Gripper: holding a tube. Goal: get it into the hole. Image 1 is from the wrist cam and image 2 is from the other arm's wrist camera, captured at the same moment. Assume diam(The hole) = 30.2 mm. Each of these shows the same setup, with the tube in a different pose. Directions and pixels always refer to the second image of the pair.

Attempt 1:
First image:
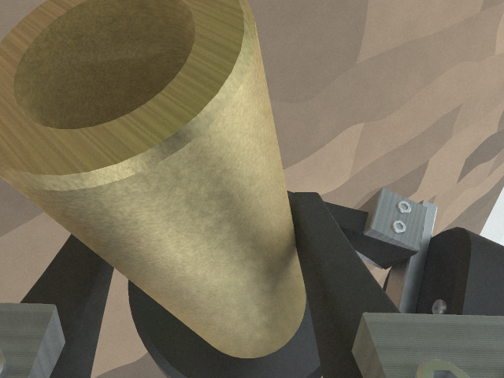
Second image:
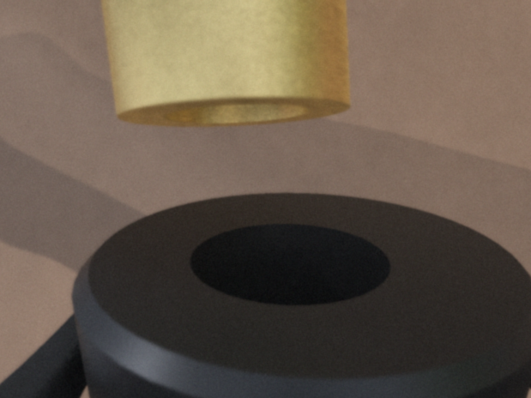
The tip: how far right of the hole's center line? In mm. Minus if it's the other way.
-7.8

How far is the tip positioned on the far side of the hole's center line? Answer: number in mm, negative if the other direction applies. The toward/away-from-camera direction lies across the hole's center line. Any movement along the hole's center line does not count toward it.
-0.5

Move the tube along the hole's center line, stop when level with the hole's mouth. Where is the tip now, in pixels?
(239, 257)

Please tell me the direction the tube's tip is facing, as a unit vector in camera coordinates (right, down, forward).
[0.06, 0.98, 0.19]

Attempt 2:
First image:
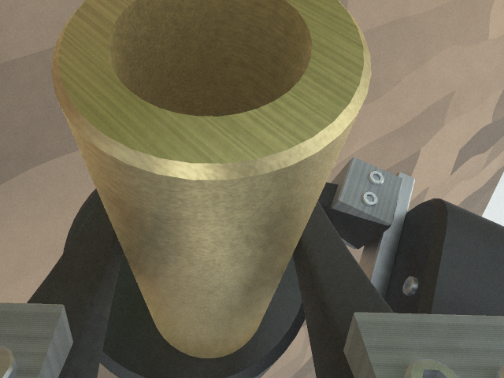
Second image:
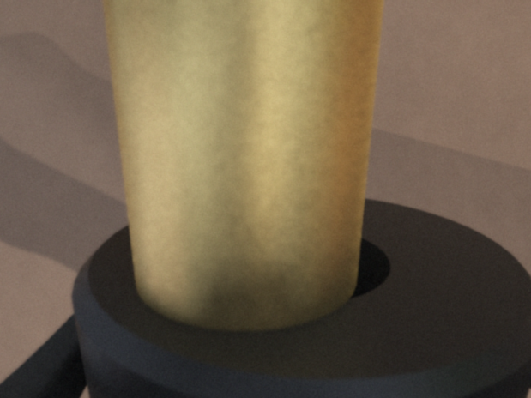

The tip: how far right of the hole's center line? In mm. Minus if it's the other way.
-6.1

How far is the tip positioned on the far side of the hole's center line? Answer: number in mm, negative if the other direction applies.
-6.1

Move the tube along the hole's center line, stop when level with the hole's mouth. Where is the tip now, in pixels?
(249, 273)

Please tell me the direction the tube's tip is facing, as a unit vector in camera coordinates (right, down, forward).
[-0.05, 0.92, 0.40]
